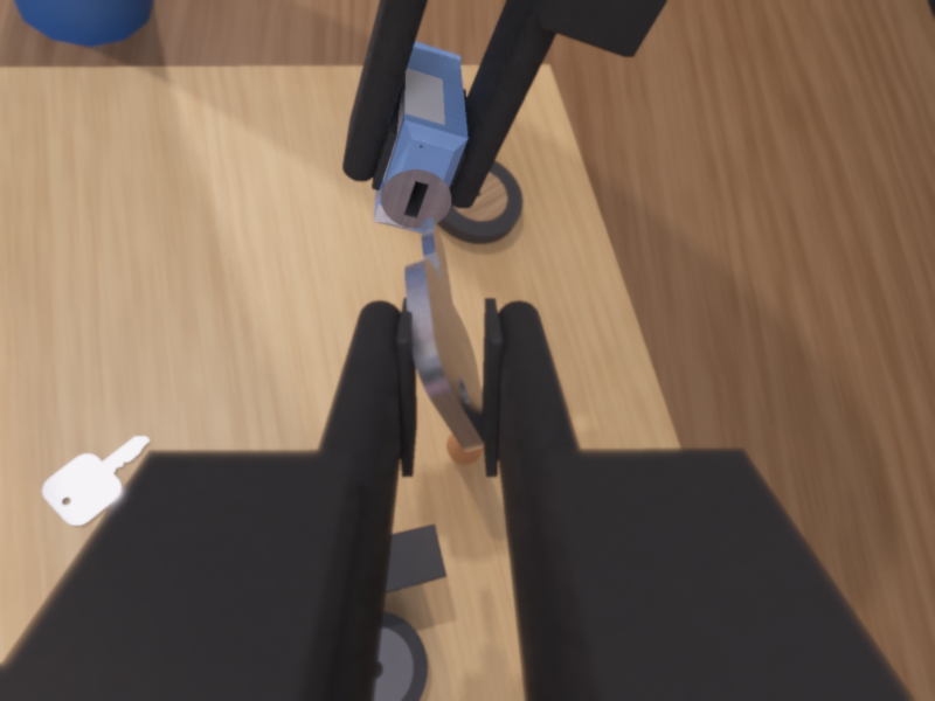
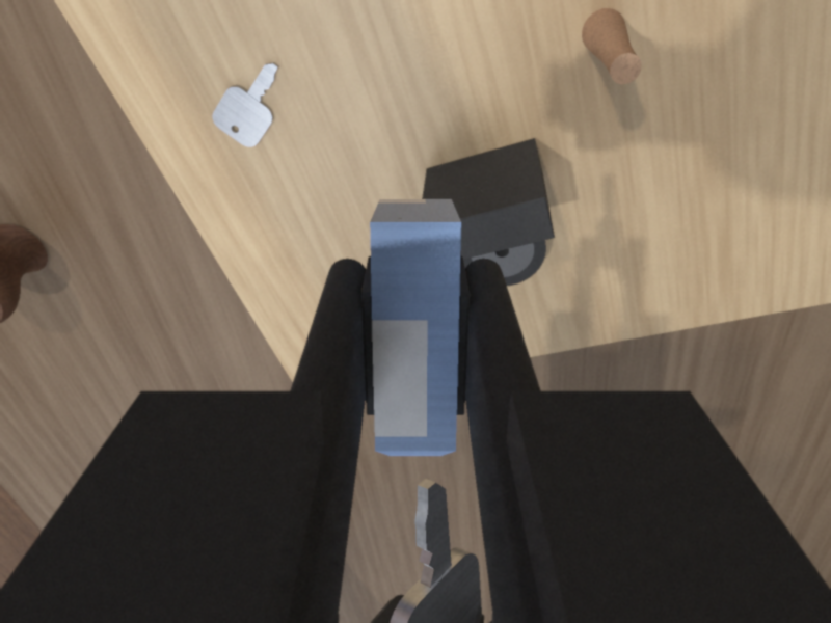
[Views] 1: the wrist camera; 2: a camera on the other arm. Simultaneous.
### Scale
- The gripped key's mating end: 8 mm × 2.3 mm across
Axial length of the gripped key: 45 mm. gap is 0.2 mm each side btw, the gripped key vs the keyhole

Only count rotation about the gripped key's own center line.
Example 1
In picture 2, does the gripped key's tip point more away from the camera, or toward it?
Toward
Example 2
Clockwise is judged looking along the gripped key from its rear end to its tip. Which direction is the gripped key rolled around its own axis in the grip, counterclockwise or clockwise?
Counterclockwise
